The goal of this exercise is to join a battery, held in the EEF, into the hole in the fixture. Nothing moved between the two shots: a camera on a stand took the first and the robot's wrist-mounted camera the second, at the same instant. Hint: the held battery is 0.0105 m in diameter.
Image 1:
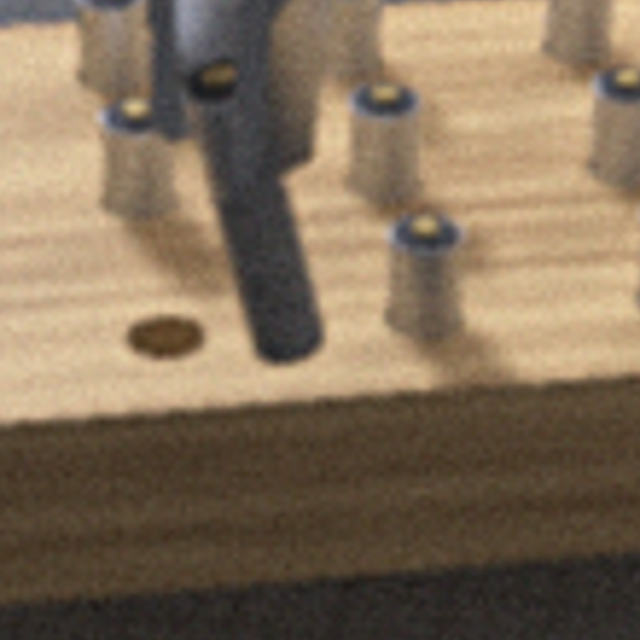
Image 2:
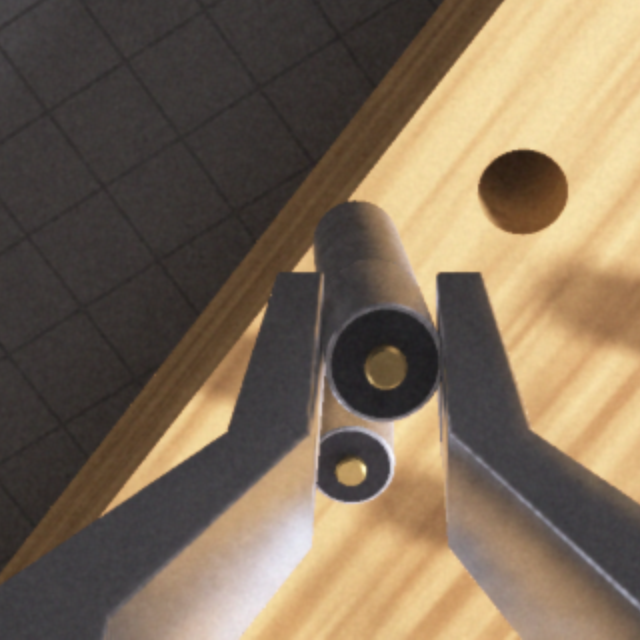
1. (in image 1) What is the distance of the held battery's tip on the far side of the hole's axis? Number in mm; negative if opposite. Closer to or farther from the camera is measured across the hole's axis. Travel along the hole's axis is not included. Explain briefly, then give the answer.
Image 1: tip at (289, 343), hole at (166, 337)
Image 2: tip at (355, 242), hole at (522, 192)
Let g be the gap along the axis, d the offset away from image 1's camera, and s the offset to the right in image 1
s ≈ 16.8 mm
In image 1 it looks -1.1 mm out along the axis: 0.83 g + 0.56 d - 0.01 s = -1.1
In image 2 it looks -21.2 mm across the axis (right is positive): 0.53 d - 0.85 s = -21.2
Solving: g = 7.7 mm, d = -13.1 mm
So: -13.1
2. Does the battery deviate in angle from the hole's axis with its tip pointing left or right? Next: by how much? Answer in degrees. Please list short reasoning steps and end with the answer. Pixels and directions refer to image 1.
Tip at (289, 343)
30 mm back along its center line: (242, 167)
If it were straight, that would be at (289, 153)
The difference has a component of 46.6 px left
At about 7.68 px/mm, that's 46.6 / 7.68 = 6.1 mm
Its back end leans asin(6.1 / 30) = 12° that way, so its tip points right
So: 12 degrees right
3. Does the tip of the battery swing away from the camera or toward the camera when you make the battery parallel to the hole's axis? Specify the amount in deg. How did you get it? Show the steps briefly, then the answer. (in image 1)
If it were straight, the battery would be seen about 56° from end-on
It's seen about 52° from end-on
Its back end leans 56 - 52 = 4° toward the camera, so its tip points away from the camera
So: 4 degrees toward
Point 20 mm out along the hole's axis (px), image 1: (163, 214)
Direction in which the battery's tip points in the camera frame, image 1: [0.15, 0.73, 0.67]
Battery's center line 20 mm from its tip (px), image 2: (366, 288)
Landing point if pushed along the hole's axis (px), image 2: (357, 216)
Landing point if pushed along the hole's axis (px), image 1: (289, 389)
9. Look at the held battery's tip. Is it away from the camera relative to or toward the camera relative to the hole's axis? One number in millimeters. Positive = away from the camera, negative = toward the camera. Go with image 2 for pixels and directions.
+1.2
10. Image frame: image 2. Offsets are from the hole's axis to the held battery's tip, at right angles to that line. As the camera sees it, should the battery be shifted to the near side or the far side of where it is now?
the near side
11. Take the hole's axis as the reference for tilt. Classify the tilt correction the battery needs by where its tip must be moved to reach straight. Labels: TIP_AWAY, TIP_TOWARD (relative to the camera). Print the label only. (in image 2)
TIP_TOWARD
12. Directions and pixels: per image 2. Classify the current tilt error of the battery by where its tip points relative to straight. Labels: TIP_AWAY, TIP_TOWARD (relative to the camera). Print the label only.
TIP_AWAY
